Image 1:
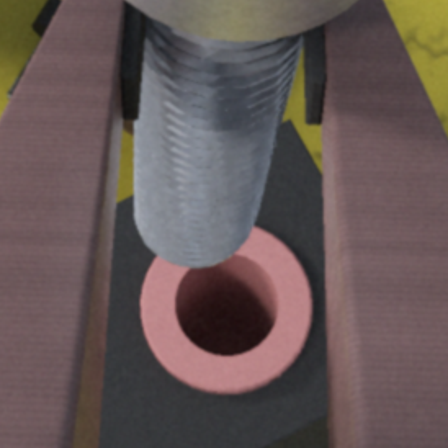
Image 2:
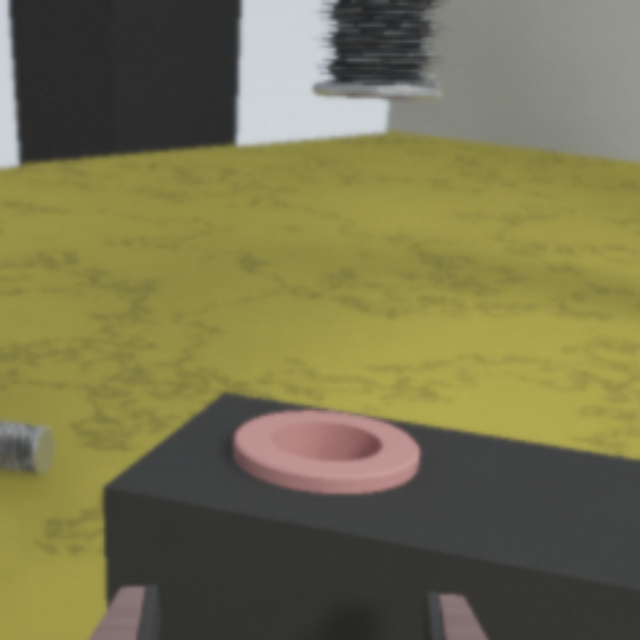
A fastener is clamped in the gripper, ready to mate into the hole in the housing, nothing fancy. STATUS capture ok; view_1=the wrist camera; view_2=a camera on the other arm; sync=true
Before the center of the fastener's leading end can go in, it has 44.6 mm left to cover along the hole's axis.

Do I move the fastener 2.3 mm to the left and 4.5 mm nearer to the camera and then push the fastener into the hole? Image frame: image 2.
No. That move goes the wrong way. Shift the fastener 2.3 mm to the left and 4.5 mm further from the camera. Then guide it straight in.
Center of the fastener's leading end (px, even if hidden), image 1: (194, 210)
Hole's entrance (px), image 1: (226, 304)
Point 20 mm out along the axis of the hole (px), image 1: (228, 272)
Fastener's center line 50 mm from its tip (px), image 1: (214, 62)
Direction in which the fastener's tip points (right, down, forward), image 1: [-0.05, 0.40, 0.91]
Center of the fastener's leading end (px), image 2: (375, 97)
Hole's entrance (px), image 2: (326, 440)
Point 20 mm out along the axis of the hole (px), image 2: (339, 299)
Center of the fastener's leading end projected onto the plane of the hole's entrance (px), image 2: (341, 453)
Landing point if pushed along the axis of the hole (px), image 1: (196, 292)
